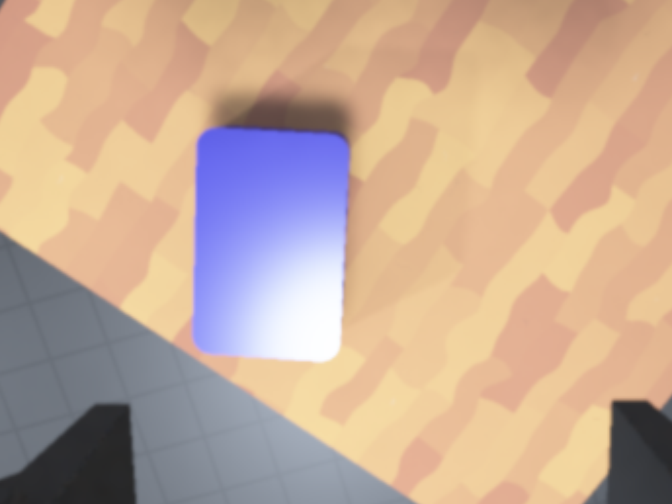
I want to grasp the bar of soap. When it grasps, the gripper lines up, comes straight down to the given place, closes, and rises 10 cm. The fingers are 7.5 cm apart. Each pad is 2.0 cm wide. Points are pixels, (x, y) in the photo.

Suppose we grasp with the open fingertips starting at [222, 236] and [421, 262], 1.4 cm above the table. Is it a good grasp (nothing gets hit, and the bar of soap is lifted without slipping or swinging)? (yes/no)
no
